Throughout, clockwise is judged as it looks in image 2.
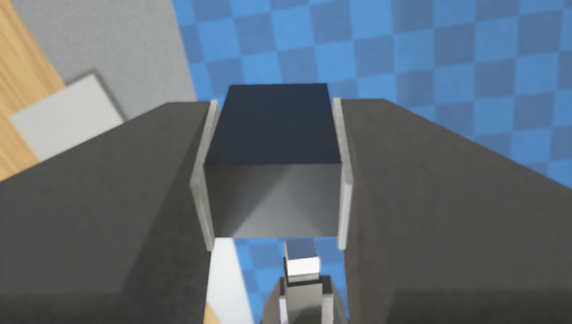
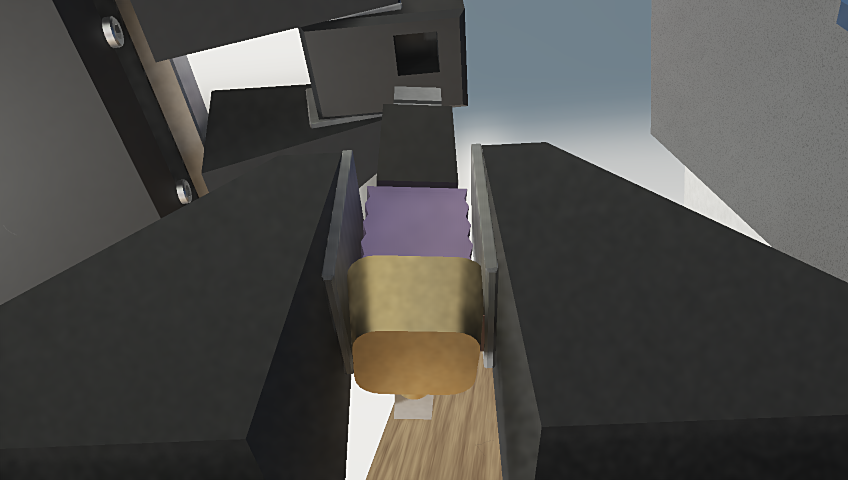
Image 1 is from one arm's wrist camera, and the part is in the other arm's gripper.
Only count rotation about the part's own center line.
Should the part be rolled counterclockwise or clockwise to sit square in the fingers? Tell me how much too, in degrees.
5.4 degrees counterclockwise
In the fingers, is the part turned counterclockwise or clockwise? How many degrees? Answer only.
5.4 degrees clockwise
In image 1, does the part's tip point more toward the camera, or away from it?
Toward
